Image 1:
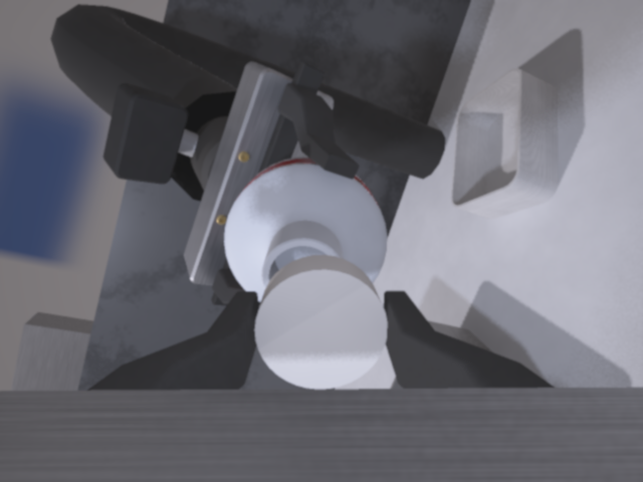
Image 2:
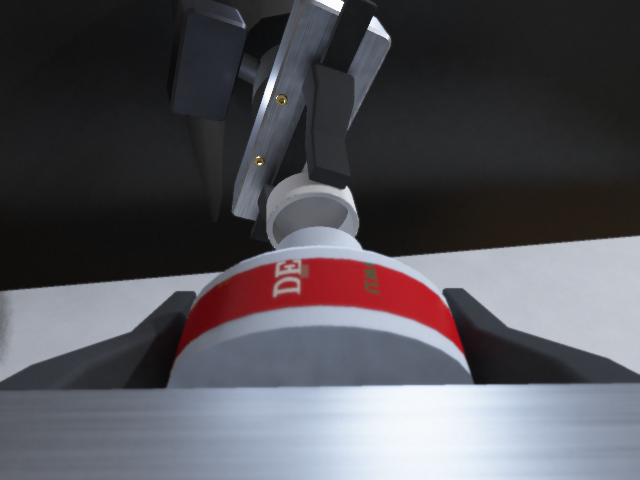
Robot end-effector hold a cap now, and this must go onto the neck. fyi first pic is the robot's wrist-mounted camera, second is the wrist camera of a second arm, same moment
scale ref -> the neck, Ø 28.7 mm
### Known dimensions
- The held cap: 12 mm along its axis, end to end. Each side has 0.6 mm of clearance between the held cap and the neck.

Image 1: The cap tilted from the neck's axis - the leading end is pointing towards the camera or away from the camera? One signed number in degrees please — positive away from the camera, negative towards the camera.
5
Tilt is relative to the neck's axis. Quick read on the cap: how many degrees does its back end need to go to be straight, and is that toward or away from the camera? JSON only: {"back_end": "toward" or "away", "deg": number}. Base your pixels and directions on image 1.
{"back_end": "away", "deg": 5}
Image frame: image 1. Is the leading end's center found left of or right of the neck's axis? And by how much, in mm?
5.6 mm right
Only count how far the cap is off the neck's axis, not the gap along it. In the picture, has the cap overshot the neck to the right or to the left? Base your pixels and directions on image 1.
It has overshot to the right.
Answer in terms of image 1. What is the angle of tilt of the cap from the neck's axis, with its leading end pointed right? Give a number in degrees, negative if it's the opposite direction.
-1
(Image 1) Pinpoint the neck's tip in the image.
[303, 278]
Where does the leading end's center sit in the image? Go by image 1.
[320, 310]
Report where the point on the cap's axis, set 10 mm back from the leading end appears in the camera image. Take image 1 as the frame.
[321, 327]
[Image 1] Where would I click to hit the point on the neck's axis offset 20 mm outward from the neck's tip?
[300, 309]
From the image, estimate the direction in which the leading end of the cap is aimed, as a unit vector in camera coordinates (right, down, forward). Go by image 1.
[-0.03, -0.26, 0.96]
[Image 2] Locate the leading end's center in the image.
[313, 229]
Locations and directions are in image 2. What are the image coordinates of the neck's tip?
[319, 259]
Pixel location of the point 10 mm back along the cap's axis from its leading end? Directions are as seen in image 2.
[310, 212]
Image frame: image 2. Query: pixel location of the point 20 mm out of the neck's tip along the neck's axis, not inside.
[318, 219]
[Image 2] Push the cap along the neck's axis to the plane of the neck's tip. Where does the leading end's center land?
[312, 270]
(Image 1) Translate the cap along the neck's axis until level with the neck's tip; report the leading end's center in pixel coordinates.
[319, 278]
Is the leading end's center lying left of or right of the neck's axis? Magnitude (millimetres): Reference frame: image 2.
2.0 mm left
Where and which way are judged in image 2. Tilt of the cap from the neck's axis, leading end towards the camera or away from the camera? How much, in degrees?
1 degree away
